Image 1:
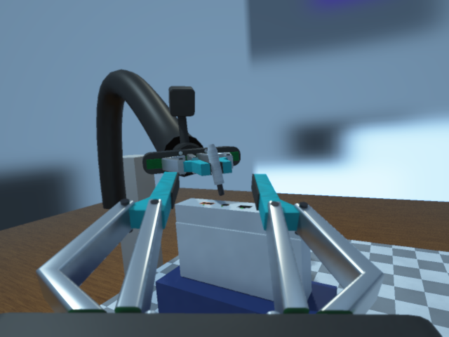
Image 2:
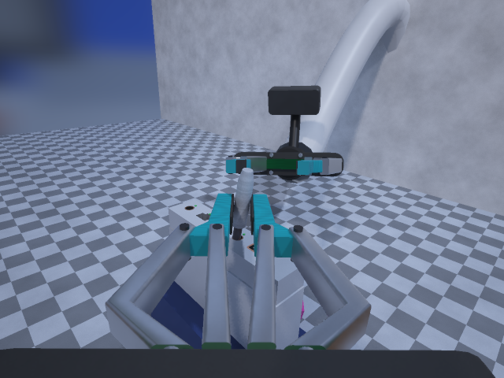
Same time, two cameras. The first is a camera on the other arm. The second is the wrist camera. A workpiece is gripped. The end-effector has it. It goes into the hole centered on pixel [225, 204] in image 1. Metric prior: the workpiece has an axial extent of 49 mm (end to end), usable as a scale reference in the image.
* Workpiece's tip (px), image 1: (221, 195)
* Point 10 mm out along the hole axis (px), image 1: (224, 194)
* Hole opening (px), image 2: (237, 237)
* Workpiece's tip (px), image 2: (236, 238)
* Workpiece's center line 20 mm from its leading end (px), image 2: (240, 212)
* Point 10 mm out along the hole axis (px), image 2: (237, 224)
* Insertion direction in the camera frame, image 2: [-0.03, 0.92, 0.38]
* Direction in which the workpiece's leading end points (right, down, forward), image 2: [-0.16, 0.87, 0.46]
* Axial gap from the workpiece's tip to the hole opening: 7 mm
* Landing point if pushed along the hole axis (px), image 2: (236, 247)
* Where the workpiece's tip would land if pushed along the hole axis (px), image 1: (222, 202)
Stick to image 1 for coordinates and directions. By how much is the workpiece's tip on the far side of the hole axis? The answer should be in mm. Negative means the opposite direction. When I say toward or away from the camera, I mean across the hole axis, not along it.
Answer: +11
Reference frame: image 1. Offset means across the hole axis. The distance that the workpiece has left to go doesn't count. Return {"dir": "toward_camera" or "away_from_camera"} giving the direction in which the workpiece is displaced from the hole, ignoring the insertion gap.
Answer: {"dir": "away_from_camera"}
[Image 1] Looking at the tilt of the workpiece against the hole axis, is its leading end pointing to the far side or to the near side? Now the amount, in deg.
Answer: 3 deg to the near side
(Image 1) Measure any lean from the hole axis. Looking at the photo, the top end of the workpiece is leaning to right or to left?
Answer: left
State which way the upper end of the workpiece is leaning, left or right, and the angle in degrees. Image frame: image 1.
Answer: Left, 8 degrees
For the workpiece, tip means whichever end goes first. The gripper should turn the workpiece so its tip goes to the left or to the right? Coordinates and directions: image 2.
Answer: So the tip goes to the right.
